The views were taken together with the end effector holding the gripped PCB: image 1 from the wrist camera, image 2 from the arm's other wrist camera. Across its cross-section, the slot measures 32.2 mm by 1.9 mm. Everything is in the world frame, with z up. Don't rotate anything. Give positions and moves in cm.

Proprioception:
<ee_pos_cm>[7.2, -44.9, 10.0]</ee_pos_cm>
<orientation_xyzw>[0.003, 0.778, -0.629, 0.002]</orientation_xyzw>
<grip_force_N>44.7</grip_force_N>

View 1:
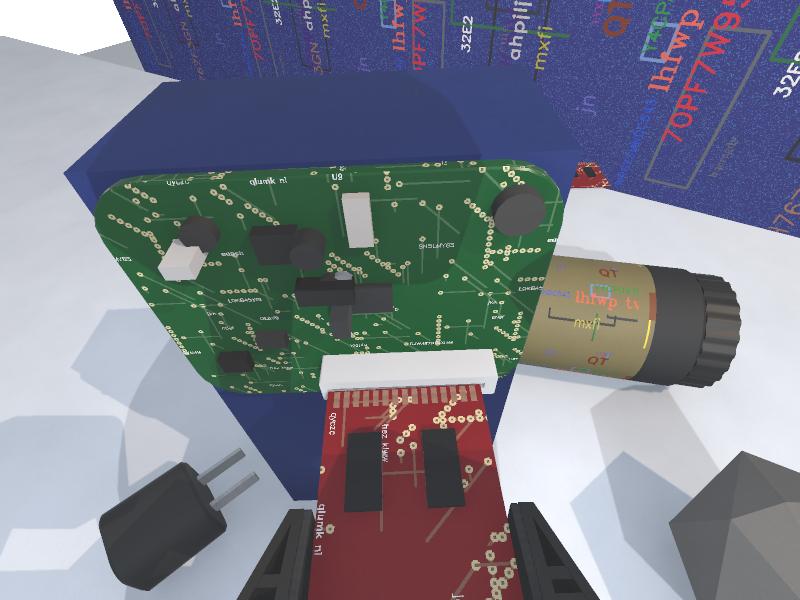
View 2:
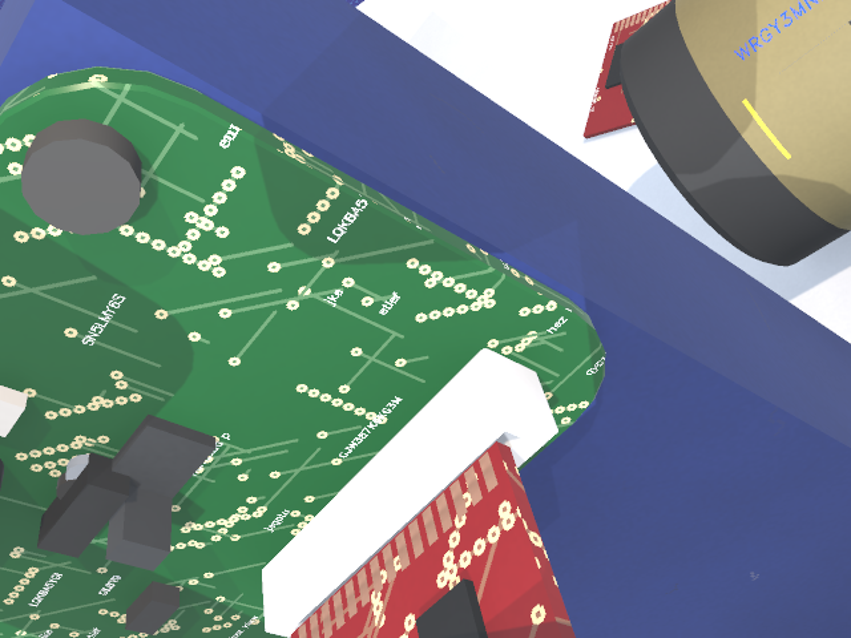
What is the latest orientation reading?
[0.003, 0.778, -0.629, 0.002]
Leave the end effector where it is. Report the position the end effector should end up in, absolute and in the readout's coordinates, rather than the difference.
[7.2, -44.9, 10.0]
